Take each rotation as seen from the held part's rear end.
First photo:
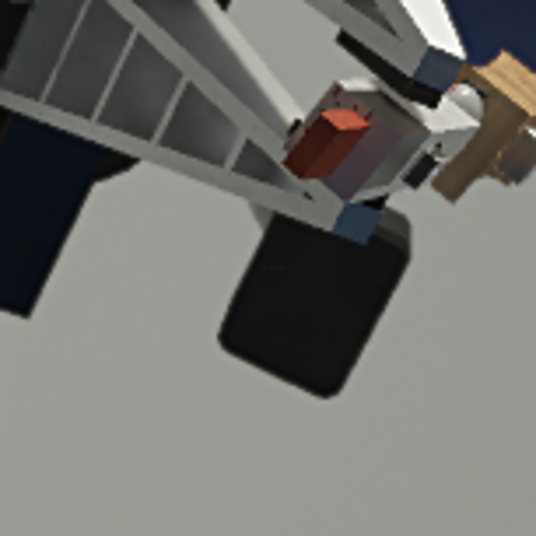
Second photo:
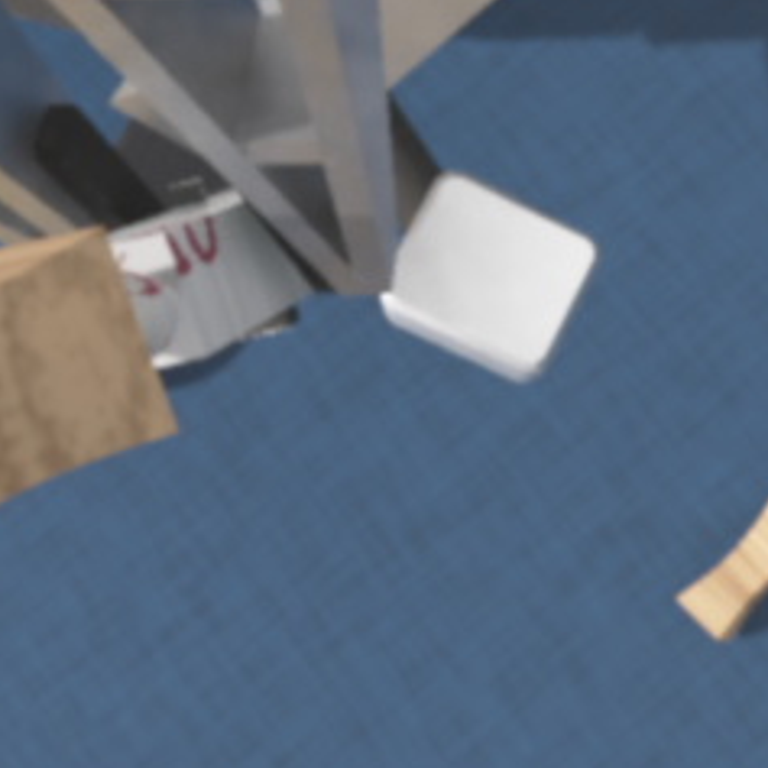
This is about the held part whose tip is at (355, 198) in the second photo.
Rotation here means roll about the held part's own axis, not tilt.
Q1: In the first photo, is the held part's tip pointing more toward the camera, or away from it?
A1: Toward

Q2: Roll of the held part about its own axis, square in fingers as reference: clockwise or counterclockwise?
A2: Counterclockwise
